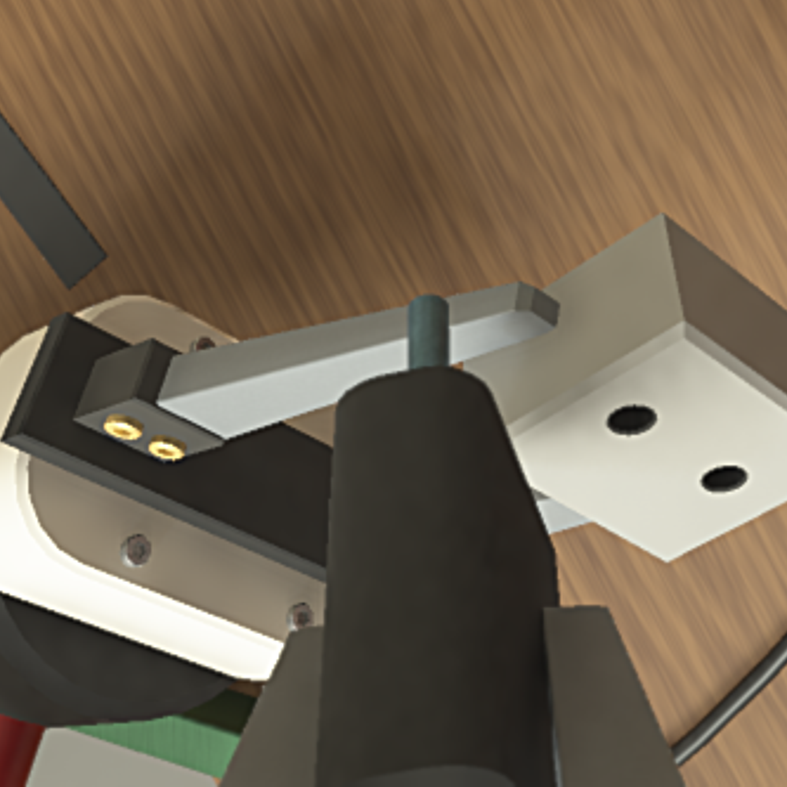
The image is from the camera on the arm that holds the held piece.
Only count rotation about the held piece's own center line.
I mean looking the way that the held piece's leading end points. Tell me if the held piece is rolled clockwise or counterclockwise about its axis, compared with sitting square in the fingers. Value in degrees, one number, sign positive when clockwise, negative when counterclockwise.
-12

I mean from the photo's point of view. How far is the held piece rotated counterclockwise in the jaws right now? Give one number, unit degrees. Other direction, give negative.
12

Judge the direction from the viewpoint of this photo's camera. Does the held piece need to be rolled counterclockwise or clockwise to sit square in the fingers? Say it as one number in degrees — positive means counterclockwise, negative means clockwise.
-12

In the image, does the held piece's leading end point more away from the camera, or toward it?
away
